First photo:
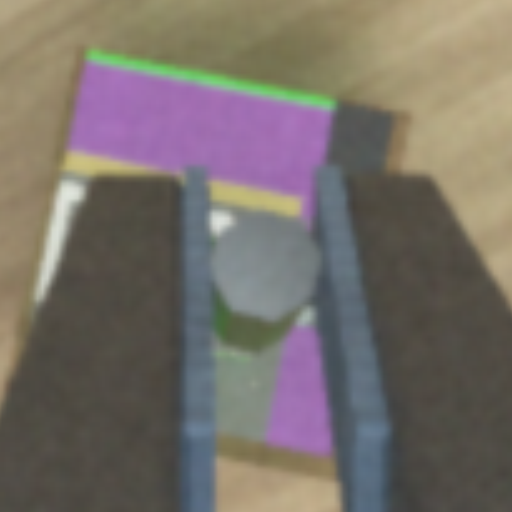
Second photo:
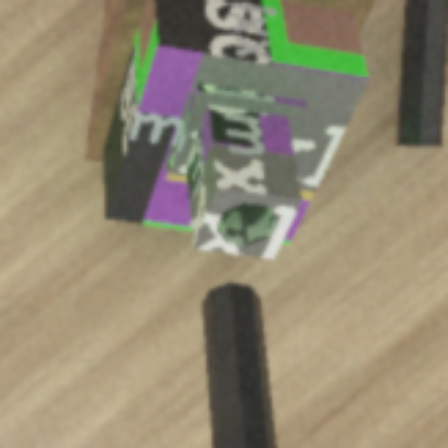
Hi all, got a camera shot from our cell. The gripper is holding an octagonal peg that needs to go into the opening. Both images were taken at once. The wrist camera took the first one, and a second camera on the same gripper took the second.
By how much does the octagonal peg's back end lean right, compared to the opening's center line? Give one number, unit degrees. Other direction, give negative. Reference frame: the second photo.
-1
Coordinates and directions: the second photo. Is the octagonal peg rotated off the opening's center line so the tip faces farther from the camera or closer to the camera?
closer
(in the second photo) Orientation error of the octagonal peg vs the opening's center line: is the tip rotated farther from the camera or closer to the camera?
closer
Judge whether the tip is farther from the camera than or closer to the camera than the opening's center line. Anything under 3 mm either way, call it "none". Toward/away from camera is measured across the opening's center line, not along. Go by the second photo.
closer
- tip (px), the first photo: (250, 307)
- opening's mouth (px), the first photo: (202, 278)
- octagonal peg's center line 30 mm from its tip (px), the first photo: (263, 269)
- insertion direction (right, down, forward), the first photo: [0.01, 0.17, 0.99]
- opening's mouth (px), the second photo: (246, 224)
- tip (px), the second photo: (231, 300)
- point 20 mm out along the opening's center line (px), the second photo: (261, 339)
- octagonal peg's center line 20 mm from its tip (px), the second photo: (243, 436)
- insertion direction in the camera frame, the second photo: [-0.01, -0.80, 0.60]
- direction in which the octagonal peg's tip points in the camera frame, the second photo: [0.00, -0.82, 0.57]
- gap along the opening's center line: 0.0164 m
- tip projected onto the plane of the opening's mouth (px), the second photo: (220, 207)
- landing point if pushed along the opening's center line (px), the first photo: (247, 316)
